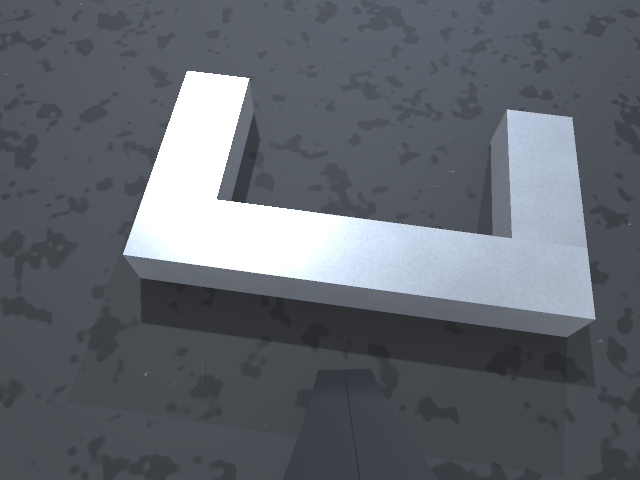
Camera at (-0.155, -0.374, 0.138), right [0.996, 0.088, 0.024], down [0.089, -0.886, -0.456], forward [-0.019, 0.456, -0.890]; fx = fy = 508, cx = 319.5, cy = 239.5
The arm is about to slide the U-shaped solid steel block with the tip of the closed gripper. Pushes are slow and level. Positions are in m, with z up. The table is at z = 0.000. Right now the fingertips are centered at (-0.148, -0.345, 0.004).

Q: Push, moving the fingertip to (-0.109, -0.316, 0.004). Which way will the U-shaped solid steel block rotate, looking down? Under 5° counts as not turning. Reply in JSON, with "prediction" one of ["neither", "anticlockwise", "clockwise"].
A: {"prediction": "anticlockwise"}
